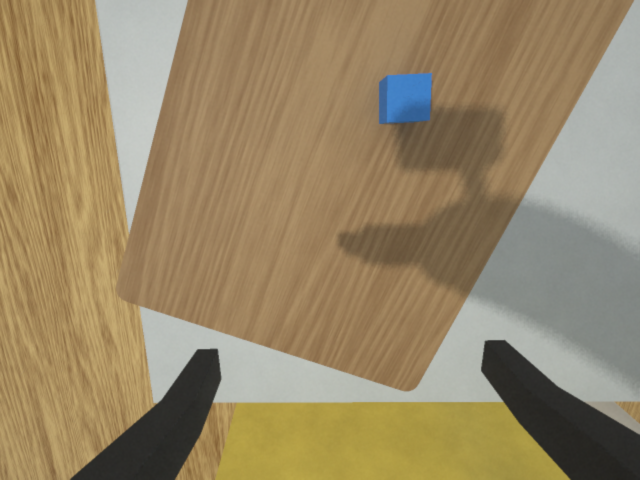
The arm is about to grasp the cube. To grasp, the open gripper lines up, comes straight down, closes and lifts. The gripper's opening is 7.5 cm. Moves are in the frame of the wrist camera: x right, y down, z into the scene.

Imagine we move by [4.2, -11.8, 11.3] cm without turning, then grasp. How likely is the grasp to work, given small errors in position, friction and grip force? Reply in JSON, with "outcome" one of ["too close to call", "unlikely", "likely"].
{"outcome": "likely"}
